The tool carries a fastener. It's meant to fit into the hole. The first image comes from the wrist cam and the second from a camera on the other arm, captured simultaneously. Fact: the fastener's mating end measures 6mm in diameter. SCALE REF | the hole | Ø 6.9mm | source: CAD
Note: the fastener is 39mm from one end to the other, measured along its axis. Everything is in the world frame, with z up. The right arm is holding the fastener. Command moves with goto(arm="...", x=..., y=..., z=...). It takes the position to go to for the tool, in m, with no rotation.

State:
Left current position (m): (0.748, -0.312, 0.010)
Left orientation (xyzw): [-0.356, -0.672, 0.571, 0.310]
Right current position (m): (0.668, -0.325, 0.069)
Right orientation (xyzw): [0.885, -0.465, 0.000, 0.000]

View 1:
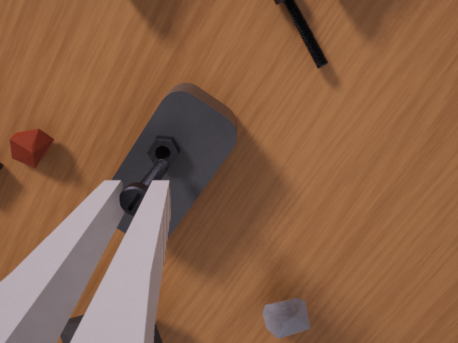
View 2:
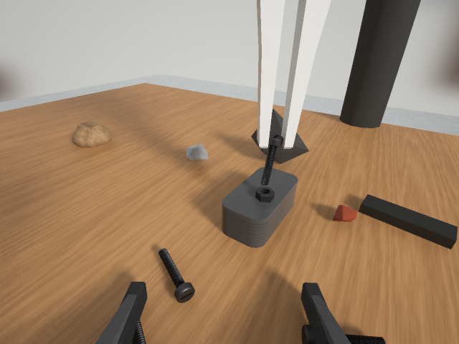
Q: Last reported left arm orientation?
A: [-0.356, -0.672, 0.571, 0.310]
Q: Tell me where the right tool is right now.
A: (0.668, -0.325, 0.069)
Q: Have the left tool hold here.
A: goto(arm="left", x=0.748, y=-0.312, z=0.010)
